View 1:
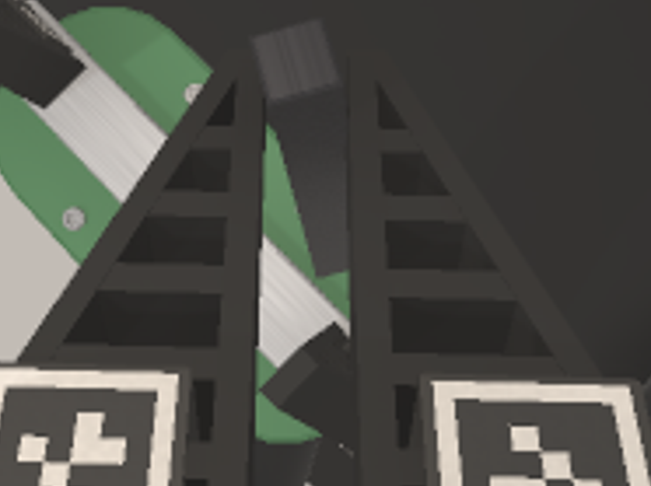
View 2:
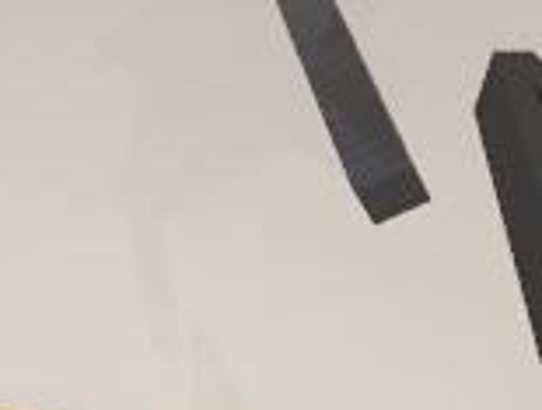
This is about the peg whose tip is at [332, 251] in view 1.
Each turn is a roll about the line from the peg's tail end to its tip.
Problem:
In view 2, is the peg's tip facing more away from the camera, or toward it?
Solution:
toward
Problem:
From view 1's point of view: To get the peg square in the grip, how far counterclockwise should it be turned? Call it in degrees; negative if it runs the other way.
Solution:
-16
